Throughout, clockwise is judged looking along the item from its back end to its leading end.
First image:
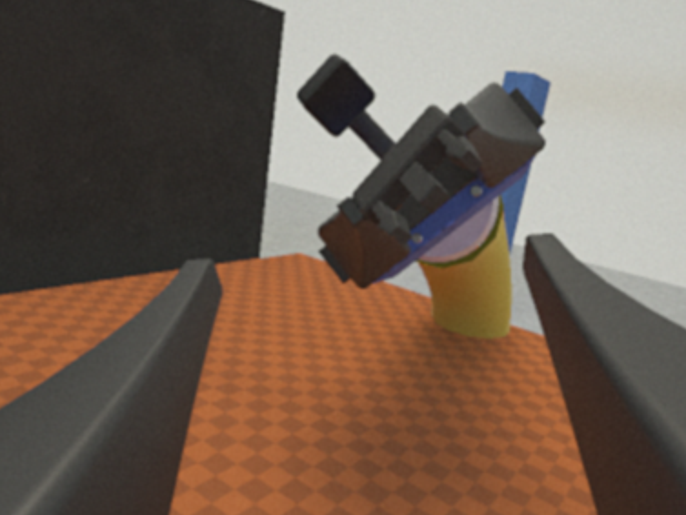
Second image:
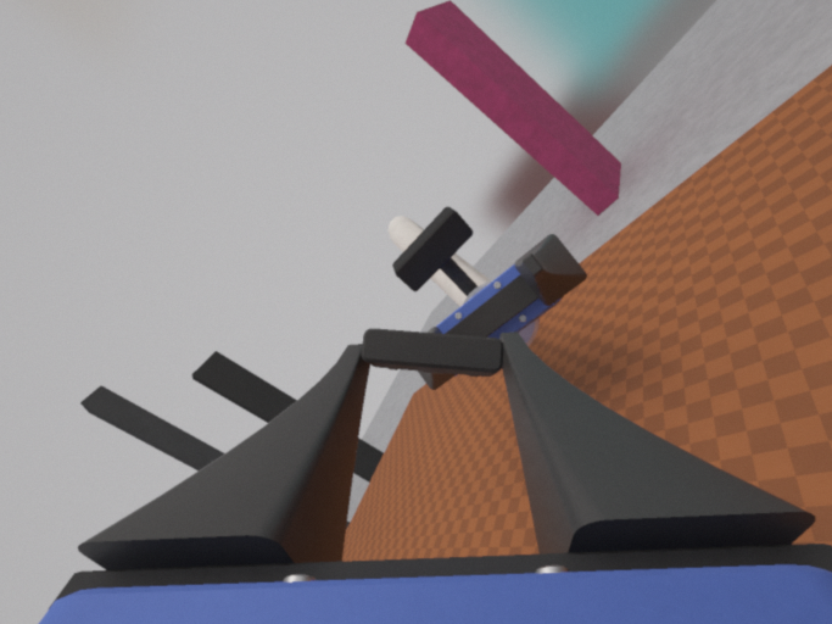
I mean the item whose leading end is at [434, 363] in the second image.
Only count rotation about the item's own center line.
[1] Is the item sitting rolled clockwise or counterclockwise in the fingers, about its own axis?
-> clockwise
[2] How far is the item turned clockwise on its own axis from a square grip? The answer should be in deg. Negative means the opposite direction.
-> +9
